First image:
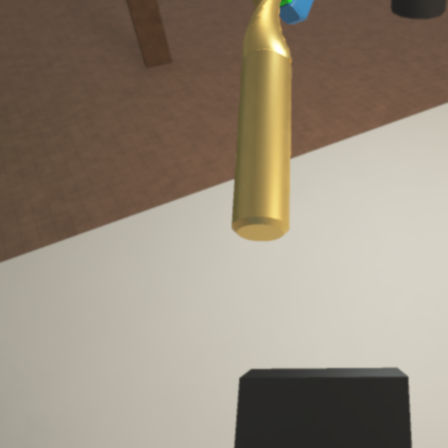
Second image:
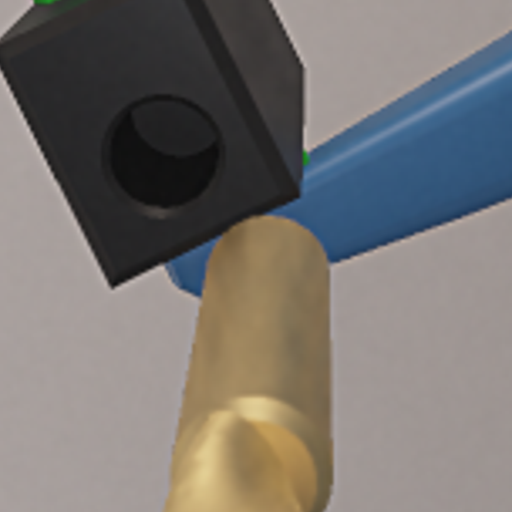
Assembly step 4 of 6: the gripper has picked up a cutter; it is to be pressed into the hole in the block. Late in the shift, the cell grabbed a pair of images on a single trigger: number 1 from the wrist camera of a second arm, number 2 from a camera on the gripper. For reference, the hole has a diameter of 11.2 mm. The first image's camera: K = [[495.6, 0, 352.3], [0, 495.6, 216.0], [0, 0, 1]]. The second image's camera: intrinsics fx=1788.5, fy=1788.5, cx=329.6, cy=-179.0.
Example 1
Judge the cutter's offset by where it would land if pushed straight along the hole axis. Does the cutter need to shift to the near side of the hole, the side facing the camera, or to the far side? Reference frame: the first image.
far
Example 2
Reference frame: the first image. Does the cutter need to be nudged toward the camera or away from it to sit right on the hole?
Away from it
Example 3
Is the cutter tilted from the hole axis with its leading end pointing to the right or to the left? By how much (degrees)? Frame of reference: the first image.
Right, 2°
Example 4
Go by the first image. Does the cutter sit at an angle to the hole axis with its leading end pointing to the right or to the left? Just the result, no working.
Right
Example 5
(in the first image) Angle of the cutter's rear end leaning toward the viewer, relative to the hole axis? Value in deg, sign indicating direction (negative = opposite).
-1
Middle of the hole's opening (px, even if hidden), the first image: x=306, y=373
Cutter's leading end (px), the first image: x=260, y=233
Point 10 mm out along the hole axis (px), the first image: x=308, y=319
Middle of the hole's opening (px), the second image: x=163, y=156
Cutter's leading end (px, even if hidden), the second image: x=268, y=272
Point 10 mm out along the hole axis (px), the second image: x=154, y=181
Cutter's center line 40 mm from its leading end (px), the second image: x=251, y=478
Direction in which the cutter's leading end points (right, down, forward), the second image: [-0.01, -0.09, 1.00]
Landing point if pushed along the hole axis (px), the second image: x=275, y=197
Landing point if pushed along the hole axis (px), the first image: x=251, y=368
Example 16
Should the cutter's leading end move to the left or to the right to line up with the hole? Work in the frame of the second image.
Left
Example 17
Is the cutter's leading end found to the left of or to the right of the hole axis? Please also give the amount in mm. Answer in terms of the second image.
Right, 11.4 mm
